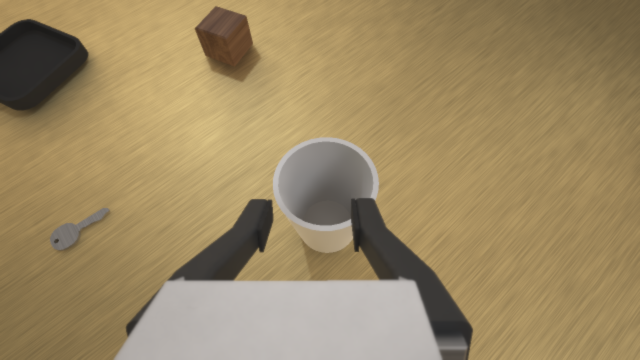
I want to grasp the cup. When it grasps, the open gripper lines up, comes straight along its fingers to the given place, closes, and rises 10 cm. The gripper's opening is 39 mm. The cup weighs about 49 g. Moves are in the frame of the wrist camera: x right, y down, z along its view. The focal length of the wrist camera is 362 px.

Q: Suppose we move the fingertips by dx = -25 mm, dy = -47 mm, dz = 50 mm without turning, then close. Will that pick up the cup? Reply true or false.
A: false
